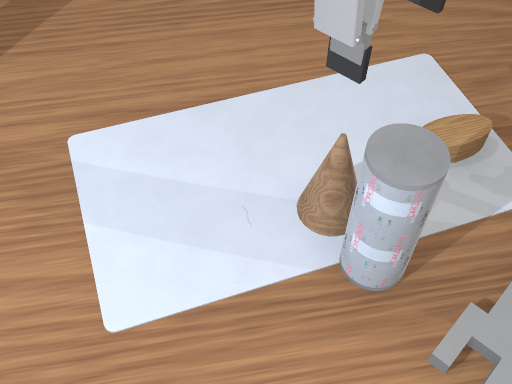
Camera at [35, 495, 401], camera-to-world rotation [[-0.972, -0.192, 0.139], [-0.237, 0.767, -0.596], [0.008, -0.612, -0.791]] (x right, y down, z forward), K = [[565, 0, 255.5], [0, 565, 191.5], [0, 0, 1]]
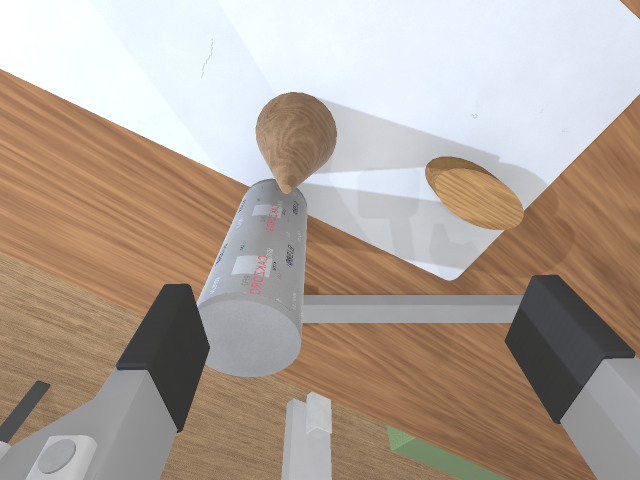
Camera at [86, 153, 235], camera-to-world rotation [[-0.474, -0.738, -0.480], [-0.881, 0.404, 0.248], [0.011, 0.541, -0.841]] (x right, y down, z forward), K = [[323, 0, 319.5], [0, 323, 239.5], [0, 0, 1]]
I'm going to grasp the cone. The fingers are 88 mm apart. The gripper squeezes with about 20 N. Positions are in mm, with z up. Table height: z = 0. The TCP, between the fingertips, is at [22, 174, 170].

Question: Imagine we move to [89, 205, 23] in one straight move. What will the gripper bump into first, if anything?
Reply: Nothing
